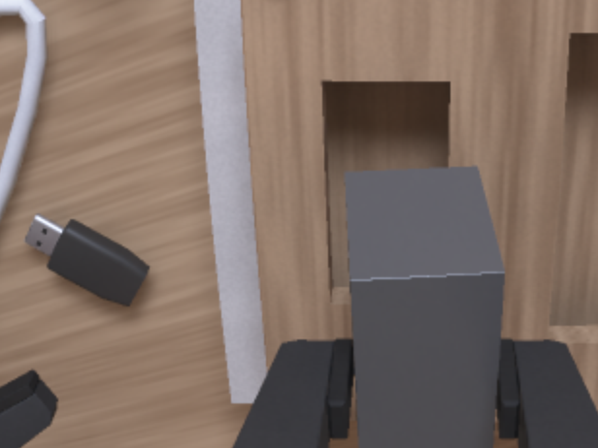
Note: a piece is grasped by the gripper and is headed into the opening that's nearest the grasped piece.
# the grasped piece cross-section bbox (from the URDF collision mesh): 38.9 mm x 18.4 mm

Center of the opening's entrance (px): (386, 199)
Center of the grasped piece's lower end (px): (411, 280)
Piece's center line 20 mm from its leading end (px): (424, 372)
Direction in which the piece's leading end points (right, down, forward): [-0.09, -0.48, 0.87]
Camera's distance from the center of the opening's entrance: 16.3 cm
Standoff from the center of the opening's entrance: 1.44 cm
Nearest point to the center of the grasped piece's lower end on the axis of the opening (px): (383, 245)
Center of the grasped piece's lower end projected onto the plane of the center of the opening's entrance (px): (412, 232)
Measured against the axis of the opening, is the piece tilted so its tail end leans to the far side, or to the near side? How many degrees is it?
Far side, 6°
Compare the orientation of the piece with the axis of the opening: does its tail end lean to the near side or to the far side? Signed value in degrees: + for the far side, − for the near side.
6
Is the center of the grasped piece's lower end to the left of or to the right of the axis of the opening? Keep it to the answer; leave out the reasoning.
Right
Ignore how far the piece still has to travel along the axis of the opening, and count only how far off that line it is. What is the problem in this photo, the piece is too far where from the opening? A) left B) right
B
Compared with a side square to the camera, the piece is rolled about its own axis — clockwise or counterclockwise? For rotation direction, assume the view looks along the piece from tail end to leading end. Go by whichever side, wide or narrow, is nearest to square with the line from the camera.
Clockwise
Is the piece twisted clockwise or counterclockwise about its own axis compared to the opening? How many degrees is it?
0°
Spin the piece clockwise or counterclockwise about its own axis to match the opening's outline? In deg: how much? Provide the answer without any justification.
0°
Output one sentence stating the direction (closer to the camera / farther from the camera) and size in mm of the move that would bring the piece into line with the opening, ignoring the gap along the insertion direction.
Move it 5.8 mm closer to the camera.
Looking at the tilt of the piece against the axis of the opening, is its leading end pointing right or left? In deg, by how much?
Left, 6°
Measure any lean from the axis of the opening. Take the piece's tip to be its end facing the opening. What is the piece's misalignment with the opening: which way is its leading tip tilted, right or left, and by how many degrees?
Left, 6 degrees
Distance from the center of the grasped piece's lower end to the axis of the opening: 0.72 cm
